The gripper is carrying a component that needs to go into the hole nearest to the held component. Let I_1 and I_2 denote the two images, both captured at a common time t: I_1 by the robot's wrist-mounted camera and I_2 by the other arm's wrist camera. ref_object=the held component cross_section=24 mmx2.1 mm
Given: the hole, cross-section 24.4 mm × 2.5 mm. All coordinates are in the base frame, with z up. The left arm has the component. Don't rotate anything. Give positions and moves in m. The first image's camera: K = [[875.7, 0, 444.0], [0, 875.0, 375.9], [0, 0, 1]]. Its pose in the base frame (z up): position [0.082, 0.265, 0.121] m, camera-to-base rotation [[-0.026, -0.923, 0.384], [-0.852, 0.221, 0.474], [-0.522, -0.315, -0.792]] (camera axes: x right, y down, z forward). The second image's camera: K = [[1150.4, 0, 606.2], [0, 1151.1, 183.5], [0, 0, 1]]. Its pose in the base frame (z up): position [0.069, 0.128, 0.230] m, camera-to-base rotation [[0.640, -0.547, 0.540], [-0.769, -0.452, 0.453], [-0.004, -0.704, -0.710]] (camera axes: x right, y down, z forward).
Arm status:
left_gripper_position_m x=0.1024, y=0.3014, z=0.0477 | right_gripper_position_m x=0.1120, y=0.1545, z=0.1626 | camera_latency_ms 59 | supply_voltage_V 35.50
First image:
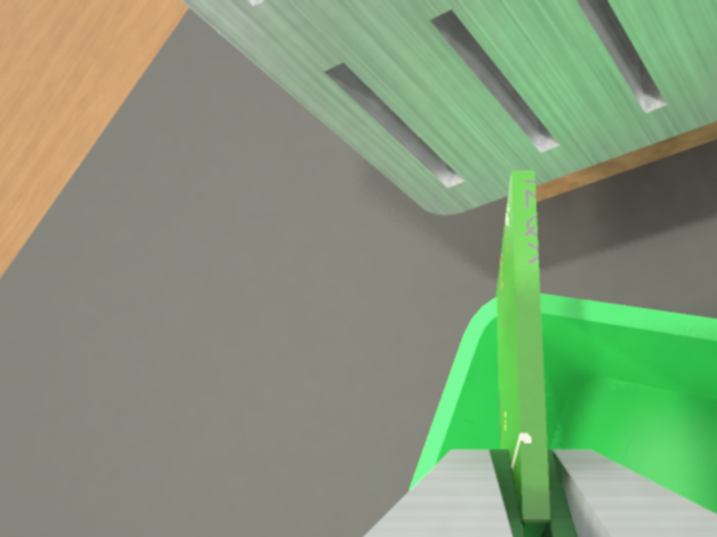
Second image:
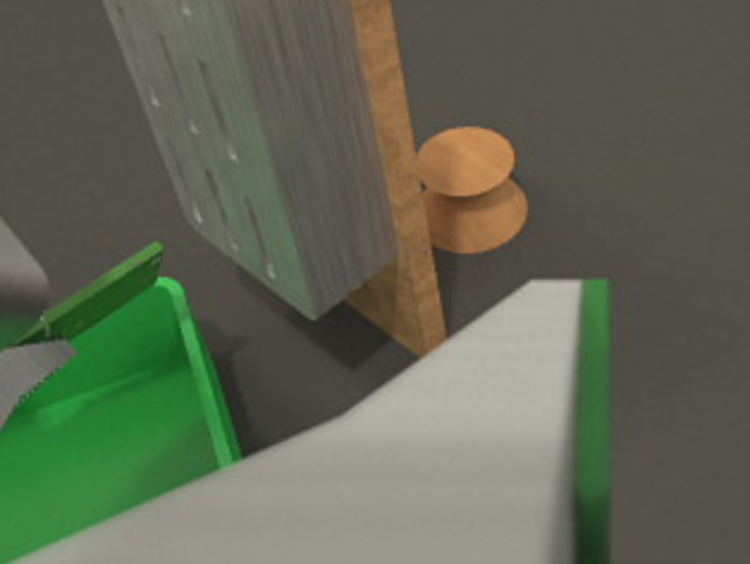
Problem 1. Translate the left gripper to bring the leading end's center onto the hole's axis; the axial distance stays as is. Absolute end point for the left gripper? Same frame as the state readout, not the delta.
x=0.1024, y=0.3000, z=0.0512
